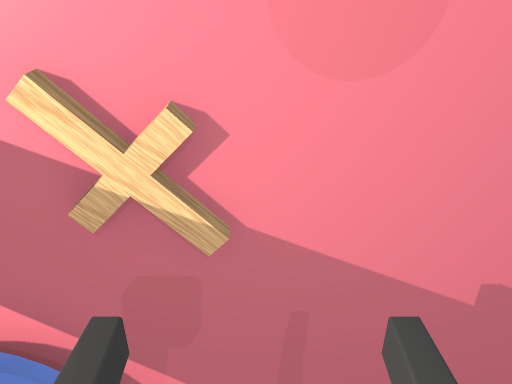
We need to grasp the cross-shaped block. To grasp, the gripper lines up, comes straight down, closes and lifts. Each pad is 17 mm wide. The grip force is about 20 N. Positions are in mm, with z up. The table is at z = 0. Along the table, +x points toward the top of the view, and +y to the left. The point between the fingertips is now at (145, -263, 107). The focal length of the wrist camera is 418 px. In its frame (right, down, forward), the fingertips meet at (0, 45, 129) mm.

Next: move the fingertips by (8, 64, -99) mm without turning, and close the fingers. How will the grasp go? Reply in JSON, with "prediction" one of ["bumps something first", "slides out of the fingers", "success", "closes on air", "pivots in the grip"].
{"prediction": "success"}
